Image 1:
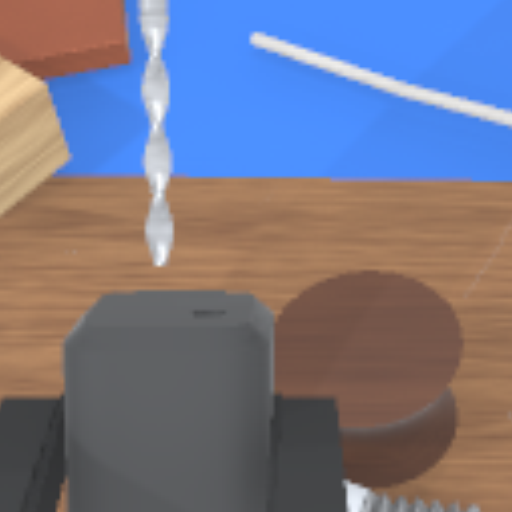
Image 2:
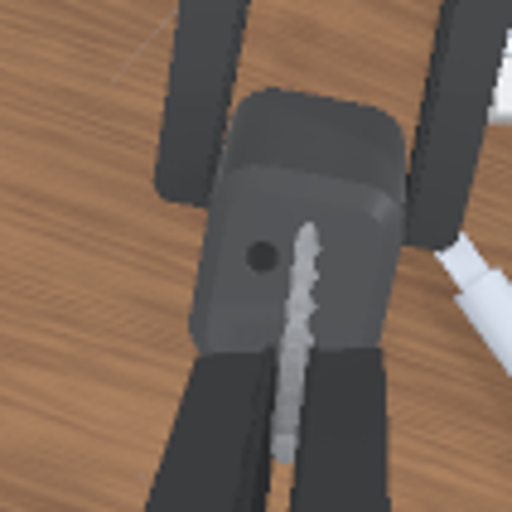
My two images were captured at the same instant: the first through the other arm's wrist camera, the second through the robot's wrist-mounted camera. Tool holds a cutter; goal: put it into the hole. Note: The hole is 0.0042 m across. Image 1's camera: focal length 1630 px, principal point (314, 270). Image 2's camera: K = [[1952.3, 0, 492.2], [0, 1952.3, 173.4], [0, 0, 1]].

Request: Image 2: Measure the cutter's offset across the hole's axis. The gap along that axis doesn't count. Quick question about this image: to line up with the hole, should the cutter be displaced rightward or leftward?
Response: It should be displaced leftward.

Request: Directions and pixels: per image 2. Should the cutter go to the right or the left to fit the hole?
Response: It should go to the left.

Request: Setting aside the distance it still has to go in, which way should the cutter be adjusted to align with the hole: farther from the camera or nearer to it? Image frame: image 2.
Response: Farther

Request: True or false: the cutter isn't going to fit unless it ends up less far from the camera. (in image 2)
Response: False

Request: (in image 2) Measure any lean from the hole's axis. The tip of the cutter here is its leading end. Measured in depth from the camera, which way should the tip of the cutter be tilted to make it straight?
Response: Toward the camera

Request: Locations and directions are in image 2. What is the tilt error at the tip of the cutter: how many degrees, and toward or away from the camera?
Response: 2° away from the camera

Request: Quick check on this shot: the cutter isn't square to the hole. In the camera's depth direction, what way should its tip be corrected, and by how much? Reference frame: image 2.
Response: Toward the camera, 2°
